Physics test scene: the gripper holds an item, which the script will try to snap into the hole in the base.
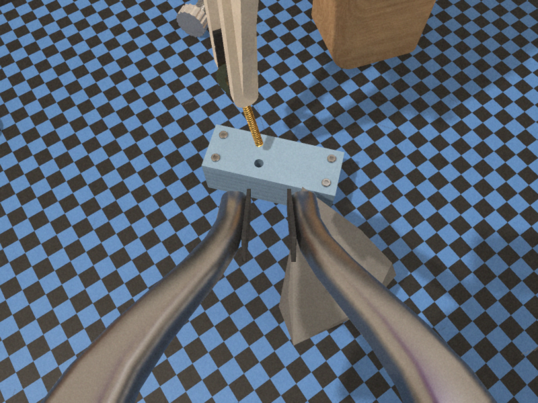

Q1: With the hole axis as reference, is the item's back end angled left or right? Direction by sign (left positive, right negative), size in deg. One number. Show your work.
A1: Tip at (259, 144)
20 mm back along its center line: (248, 112)
If it were straight, that would be at (258, 120)
The difference has a component of 10.1 px left
At about 2.26 px/mm, that's 10.1 / 2.26 = 4.5 mm
Its back end leans asin(4.5 / 20) = 13° that way, so its tip points right
=> 13

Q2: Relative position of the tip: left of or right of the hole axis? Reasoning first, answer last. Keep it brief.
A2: Tip at (259, 144), hole at (258, 163)
Gap along the axis ≈ 7.0 mm
Pushed straight in, it lands at (259, 151)
Its miss has a component of 1.5 px right
Scale that way ≈ 2.04 px/mm
Offset = 1.5 / 2.04 = 0.7 mm
=> Right

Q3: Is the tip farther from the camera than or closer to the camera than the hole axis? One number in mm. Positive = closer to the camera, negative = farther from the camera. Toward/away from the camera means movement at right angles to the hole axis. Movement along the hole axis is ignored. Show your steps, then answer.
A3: Tip at (259, 144), hole at (258, 163)
Gap along the axis ≈ 7.0 mm
Pushed straight in, it lands at (259, 151)
Its miss has a component of 11.5 px farther from the camera
Scale that way ≈ 1.79 px/mm
Offset = 11.5 / 1.79 = 6.4 mm
=> -6.4

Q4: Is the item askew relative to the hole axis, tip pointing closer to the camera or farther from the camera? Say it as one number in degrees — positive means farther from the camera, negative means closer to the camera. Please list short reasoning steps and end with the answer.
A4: If it were straight, the item would be seen about 31° from end-on
It's seen about 49° from end-on
Its back end leans 49 - 31 = 18° farther from the camera, so its tip points closer to the camera
=> -18

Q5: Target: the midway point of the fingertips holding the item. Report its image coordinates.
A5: (236, 84)

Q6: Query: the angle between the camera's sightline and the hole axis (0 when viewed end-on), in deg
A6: 28°

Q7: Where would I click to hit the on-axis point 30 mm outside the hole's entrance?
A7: (257, 129)

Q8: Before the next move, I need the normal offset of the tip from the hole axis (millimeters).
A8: 6.5 mm
